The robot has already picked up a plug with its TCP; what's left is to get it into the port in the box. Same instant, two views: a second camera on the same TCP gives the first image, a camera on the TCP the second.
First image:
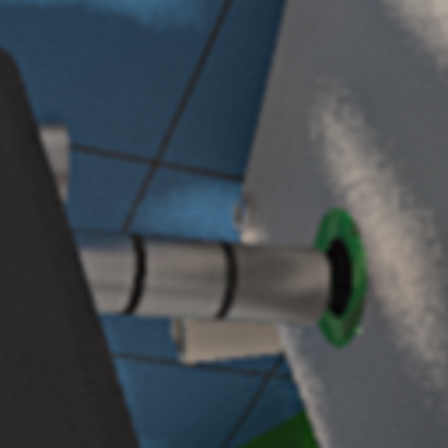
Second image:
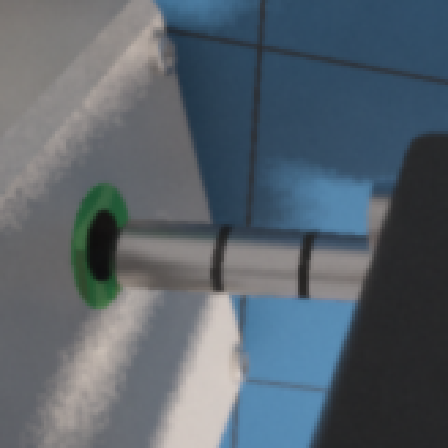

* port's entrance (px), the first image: (337, 277)
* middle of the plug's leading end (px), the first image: (321, 287)
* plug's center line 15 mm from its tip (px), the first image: (151, 275)
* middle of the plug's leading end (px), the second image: (118, 251)
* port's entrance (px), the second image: (103, 245)
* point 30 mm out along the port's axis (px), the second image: (431, 239)
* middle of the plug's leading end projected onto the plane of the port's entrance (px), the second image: (98, 252)
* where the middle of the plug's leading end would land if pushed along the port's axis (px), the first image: (341, 286)
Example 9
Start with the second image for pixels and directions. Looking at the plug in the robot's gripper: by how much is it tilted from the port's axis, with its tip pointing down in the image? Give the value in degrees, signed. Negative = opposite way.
-5
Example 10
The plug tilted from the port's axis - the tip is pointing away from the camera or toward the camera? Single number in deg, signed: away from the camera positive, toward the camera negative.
-4
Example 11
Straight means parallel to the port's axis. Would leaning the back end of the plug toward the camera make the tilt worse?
No
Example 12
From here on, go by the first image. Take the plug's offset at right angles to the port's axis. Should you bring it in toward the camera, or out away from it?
Out away from it
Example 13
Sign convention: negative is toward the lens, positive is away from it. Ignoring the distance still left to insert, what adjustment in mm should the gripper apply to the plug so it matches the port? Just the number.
0.7
